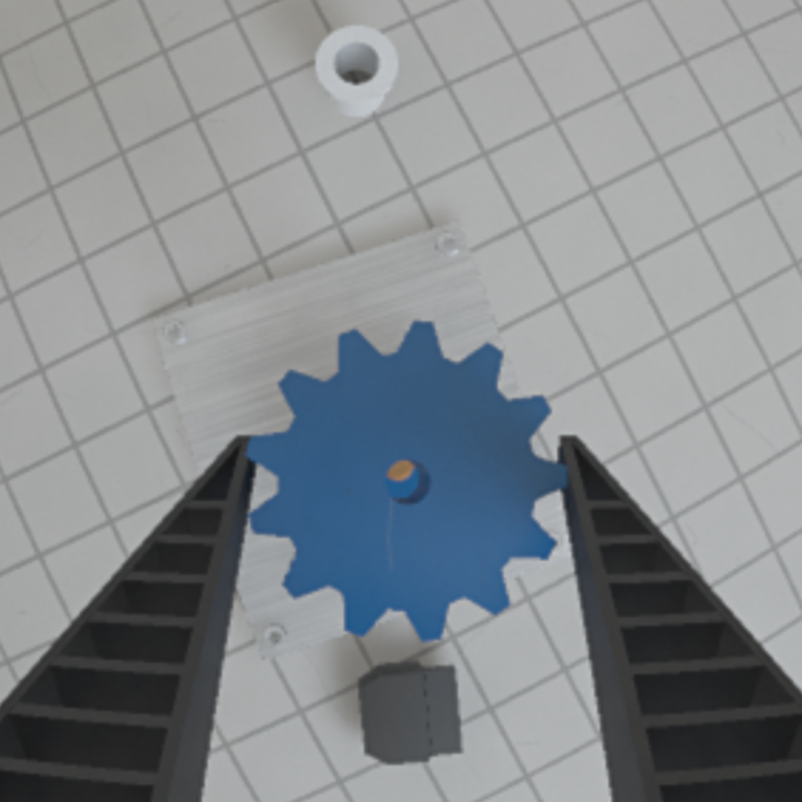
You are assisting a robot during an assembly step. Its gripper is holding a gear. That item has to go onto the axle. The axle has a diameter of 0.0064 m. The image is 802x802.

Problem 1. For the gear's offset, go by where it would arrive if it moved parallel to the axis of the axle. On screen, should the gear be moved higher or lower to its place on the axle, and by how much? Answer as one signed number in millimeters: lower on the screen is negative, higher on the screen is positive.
+2 mm

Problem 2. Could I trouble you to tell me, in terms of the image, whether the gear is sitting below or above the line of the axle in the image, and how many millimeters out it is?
Below, 2 mm

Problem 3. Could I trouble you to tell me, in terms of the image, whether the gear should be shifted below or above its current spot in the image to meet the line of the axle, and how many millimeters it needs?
Above, 2 mm

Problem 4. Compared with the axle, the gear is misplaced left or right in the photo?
Left

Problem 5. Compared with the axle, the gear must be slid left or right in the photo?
Right

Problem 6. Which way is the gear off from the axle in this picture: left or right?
left
